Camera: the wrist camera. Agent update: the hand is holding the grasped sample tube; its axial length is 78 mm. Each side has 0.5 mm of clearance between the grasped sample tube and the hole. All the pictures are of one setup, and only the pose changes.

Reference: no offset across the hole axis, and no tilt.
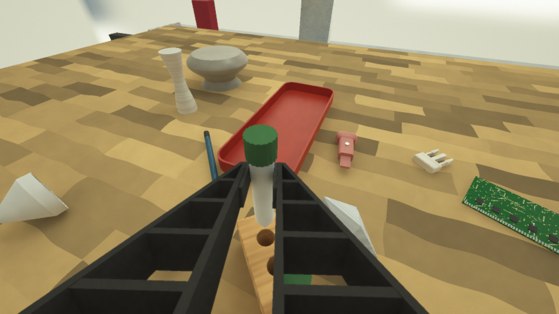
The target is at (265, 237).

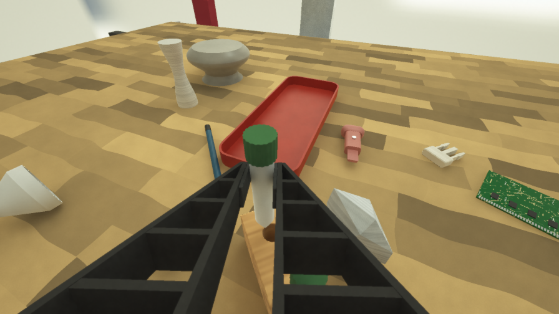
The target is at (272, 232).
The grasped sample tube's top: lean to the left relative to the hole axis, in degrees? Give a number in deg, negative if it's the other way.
0
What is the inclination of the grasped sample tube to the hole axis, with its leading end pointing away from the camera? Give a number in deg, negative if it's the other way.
0

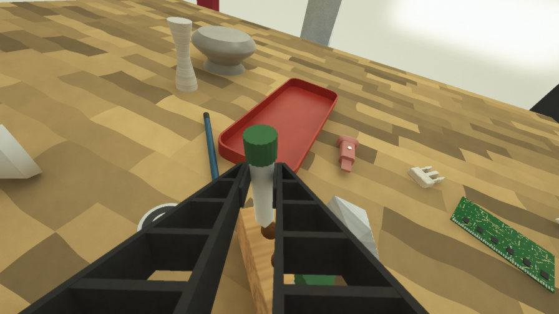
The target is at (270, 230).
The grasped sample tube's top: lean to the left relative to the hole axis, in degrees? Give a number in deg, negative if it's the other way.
+10

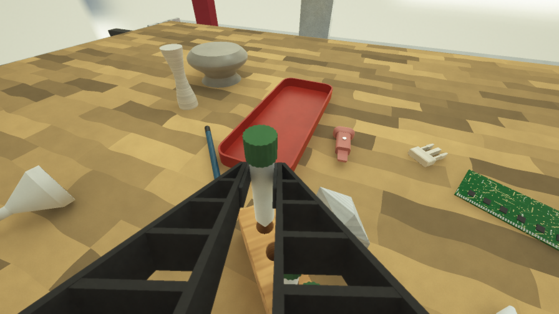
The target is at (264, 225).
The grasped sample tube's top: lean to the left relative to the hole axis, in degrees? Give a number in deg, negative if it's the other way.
0
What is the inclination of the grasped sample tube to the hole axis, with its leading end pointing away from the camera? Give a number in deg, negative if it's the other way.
0
